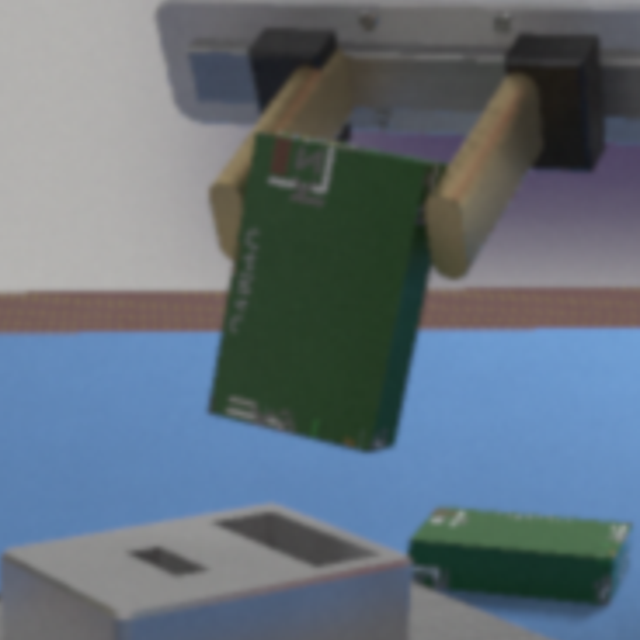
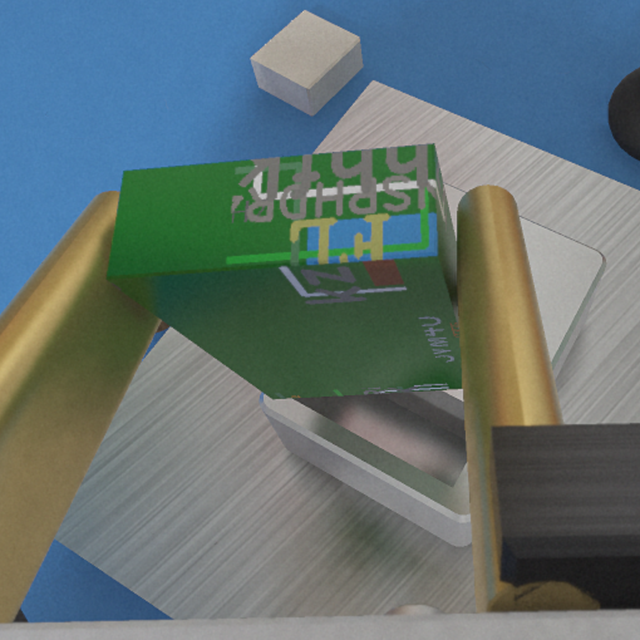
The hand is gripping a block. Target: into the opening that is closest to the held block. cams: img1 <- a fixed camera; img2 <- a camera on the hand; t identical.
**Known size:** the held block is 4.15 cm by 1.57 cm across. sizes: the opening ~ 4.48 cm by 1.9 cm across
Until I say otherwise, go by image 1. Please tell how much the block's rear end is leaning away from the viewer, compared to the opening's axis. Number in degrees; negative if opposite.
4
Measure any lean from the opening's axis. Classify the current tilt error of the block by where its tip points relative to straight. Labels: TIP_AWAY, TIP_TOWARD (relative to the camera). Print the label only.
TIP_TOWARD
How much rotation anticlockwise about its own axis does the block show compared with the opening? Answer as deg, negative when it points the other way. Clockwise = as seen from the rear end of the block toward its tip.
30
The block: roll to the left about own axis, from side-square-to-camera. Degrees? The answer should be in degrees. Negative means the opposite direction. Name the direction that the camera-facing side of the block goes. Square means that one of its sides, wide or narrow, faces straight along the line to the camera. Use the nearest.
23
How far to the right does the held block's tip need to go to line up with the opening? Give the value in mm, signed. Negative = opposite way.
-0.9
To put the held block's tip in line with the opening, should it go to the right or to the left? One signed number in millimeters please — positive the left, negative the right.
0.9
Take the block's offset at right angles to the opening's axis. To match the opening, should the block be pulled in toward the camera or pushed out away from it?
Pushed out
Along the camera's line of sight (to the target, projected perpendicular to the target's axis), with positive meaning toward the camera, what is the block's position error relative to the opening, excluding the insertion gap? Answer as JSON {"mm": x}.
{"mm": 1.5}
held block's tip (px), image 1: (300, 430)
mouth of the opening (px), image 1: (293, 538)
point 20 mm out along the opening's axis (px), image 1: (295, 456)
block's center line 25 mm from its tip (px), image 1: (320, 323)
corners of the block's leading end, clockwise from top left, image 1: (206, 413), (235, 408), (394, 447), (369, 454)
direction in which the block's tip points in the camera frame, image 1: [-0.15, 0.93, 0.34]
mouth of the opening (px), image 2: (388, 406)
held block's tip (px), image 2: (373, 356)
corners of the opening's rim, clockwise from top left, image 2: (331, 332), (491, 416), (452, 487), (287, 395)
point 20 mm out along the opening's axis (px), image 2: (382, 373)
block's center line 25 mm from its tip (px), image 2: (344, 315)
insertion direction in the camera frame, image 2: [0.00, 0.50, 0.87]
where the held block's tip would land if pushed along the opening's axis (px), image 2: (382, 402)
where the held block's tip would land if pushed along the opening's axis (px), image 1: (297, 540)
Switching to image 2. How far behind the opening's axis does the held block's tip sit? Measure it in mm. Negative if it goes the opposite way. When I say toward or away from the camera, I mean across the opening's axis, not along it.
1.2
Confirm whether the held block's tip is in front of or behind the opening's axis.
behind
